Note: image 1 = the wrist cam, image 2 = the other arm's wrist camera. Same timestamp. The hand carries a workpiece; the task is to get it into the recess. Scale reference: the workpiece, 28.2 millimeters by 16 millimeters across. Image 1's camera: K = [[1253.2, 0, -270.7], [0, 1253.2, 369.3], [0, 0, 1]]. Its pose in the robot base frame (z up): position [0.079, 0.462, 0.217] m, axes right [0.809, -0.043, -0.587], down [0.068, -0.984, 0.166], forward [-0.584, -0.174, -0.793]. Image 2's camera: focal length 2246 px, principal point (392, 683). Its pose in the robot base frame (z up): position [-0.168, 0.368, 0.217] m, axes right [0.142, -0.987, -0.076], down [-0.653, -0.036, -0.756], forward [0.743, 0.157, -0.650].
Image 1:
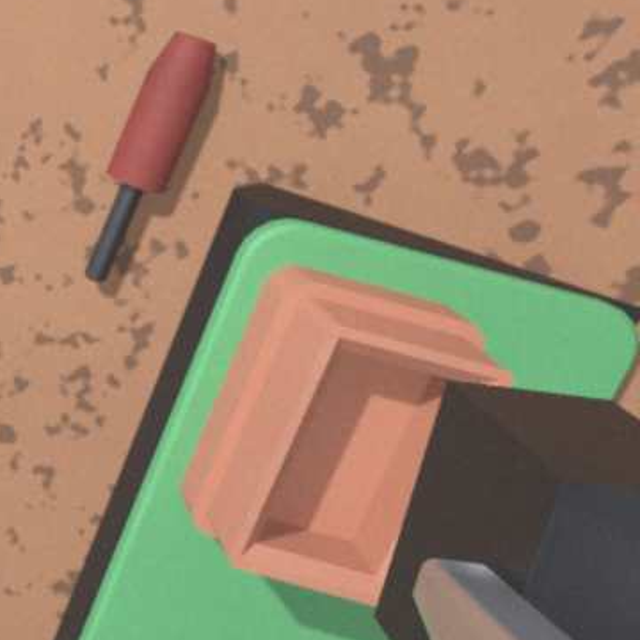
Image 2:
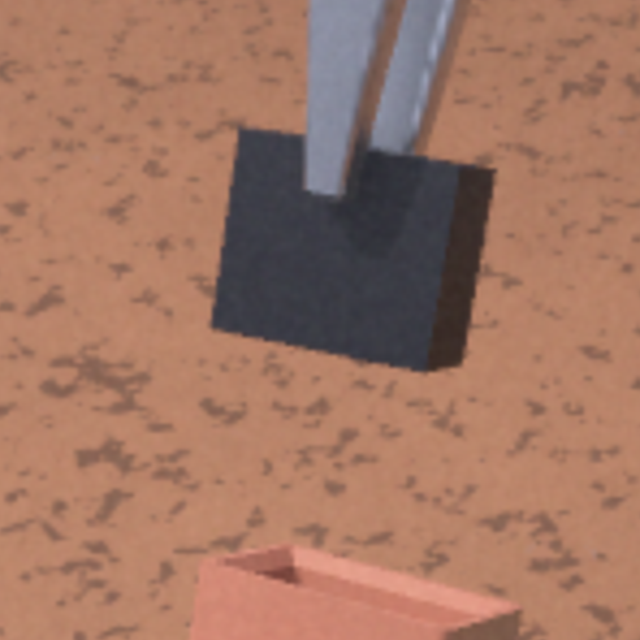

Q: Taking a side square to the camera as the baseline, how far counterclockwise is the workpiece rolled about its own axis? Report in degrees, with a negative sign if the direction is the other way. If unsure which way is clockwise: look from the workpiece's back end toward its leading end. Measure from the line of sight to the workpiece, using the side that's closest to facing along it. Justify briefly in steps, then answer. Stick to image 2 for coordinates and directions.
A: Across its leading end, its midline runs from (233, 326) to (444, 370)
Square to the camera, that would run from (225, 329) to (449, 366)
So it's rolled about 19° clockwise
So: -19

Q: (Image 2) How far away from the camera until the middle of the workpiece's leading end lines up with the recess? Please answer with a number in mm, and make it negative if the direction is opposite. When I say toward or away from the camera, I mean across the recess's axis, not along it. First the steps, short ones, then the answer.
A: Image 2: leading end at (337, 348), recess at (363, 583)
Image 1: leading end at (486, 512), recess at (365, 473)
Let g be the gap along the axis, d the offset away from image 2's camera, and s the offset to the right in image 2
s ≈ -8.0 mm
In image 2 it looks 28.4 mm out along the axis: 0.98 g + 0.21 d = 28.4
In image 1 it looks 6.9 mm across the axis (right is positive): 0.87 d - 0.5 s = 6.9
Solving: g = 28.3 mm, d = 3.3 mm
So: -3.3

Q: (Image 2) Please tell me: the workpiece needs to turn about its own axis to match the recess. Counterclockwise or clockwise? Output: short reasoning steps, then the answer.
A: Across its leading end, its midline runs from (233, 326) to (444, 370)
Matched to the recess, that would run from (241, 326) to (438, 370)
So it's rolled about 9° counterclockwise
So: Clockwise
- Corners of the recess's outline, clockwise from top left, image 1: (348, 355), (478, 390), (381, 583), (259, 550)
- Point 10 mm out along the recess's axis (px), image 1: (393, 507)
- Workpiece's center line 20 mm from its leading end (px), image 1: (581, 609)
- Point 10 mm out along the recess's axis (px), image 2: (376, 506)
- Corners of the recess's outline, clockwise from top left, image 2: (232, 563), (296, 550), (492, 603), (436, 620)
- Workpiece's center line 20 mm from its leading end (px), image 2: (363, 186)
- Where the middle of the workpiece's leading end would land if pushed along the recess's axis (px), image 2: (302, 568)
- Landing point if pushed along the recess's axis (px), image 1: (390, 412)

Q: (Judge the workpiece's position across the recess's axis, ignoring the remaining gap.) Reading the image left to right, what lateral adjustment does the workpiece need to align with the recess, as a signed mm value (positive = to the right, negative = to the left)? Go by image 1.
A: -1.6 mm
